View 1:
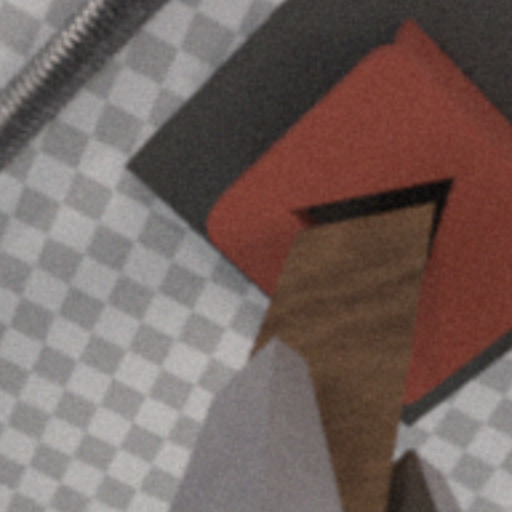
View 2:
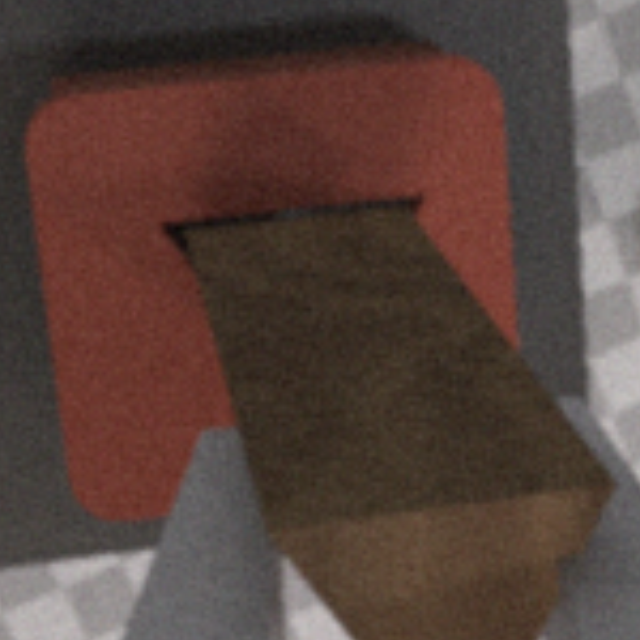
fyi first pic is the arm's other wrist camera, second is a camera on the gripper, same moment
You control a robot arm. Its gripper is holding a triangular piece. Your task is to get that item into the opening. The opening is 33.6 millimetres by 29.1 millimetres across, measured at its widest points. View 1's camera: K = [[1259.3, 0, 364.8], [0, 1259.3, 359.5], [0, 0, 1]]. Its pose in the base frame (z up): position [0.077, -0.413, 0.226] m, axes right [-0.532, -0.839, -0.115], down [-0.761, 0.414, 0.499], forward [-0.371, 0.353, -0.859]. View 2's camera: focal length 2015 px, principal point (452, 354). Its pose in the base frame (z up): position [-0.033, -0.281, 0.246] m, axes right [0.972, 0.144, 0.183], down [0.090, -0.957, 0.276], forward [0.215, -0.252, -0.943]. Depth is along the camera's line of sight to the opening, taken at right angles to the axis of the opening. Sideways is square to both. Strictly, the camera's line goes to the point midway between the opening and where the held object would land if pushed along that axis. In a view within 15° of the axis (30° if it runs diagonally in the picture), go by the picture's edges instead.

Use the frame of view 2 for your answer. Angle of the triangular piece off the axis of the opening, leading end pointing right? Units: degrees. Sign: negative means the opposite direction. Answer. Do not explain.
0
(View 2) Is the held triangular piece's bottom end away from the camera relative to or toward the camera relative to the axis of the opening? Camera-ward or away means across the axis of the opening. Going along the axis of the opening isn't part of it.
toward
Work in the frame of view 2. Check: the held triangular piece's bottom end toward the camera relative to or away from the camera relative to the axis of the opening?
toward
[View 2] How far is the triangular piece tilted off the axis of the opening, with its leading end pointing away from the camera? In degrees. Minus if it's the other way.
-1
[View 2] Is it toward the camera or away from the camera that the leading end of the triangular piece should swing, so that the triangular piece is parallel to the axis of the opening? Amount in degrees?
away, 1°
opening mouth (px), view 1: (383, 238)
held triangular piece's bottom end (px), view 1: (375, 253)
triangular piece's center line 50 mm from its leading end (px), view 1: (343, 385)
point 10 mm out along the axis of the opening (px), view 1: (378, 260)
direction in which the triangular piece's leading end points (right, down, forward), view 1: [0.11, -0.49, 0.86]
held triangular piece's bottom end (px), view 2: (302, 280)
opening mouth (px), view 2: (300, 284)
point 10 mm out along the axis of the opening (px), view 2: (309, 304)
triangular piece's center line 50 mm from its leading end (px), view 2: (361, 407)
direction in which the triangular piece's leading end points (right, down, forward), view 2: [-0.19, -0.29, 0.94]
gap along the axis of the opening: 5 mm
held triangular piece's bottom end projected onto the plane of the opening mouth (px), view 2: (298, 272)
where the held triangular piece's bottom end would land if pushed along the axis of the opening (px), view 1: (378, 244)
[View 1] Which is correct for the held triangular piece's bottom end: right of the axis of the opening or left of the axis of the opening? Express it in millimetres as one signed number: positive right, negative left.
-1
